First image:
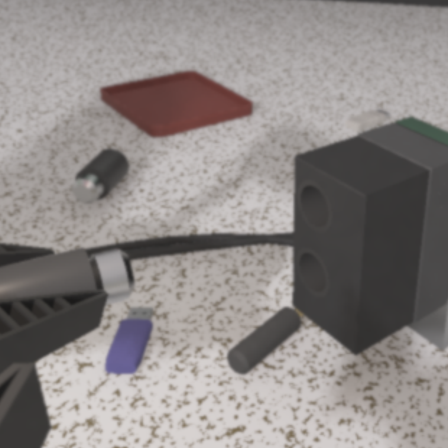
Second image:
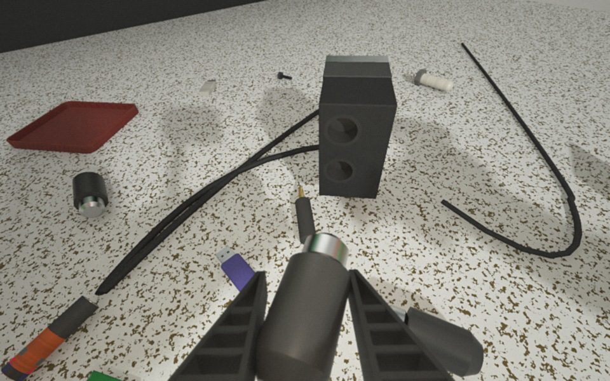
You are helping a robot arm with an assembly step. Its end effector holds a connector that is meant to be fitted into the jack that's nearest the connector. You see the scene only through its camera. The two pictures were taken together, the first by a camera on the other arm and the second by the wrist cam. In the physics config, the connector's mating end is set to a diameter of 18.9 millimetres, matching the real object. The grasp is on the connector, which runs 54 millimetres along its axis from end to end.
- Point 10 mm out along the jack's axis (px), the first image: [296, 213]
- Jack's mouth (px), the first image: [314, 206]
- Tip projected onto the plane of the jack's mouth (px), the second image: [337, 130]
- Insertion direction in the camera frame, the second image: [0.13, -0.72, 0.68]

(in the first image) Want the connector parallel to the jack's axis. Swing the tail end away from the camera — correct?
No

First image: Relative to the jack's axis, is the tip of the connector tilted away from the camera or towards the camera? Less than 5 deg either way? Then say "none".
Towards
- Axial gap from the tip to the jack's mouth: 84.8 mm

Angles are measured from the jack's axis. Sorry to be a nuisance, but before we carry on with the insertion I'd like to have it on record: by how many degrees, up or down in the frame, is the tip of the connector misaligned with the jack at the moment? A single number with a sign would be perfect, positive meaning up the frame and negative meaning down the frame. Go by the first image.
-6°

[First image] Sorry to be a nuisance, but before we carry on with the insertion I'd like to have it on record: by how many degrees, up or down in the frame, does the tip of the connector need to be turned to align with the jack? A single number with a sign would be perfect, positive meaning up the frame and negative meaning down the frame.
+6°
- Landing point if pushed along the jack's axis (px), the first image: [309, 203]
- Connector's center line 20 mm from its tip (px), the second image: [315, 284]
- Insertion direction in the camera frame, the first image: [0.75, -0.25, 0.61]
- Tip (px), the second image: [328, 241]
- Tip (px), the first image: [129, 271]
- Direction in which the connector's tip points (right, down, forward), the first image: [0.86, -0.19, 0.47]
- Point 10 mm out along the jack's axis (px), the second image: [342, 140]
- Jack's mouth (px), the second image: [342, 131]

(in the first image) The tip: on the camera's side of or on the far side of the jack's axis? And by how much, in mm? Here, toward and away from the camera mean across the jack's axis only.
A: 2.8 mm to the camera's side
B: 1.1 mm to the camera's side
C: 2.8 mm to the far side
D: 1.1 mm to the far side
C

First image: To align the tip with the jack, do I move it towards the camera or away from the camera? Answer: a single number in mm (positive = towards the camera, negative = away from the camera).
2.8
